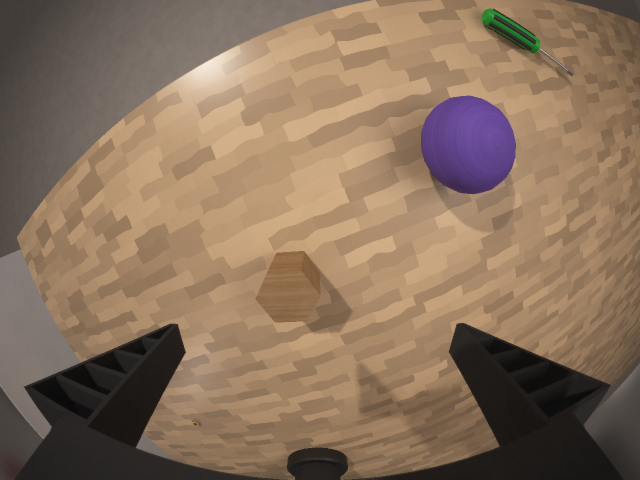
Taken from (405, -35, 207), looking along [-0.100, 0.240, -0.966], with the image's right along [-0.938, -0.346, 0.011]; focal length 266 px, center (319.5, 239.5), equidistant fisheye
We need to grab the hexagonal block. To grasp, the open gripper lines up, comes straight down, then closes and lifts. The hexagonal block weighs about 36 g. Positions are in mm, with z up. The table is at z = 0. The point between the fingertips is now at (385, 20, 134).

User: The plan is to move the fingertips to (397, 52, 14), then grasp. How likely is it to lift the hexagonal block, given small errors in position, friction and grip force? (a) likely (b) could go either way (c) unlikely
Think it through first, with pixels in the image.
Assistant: Open fingertips: (228, 278) and (352, 279)
Their height above the table: 14 mm
Way in: clear.
The fingers overlap it by 29 mm from their tips.
Width at the pads: 45 mm
Once gripped, the pads press on it head-on.
Weight: about 36 g
Center of mass: (290, 284), 1 mm horizontally from the middle of where it's gripped
The pads can hold that.
Answer: a
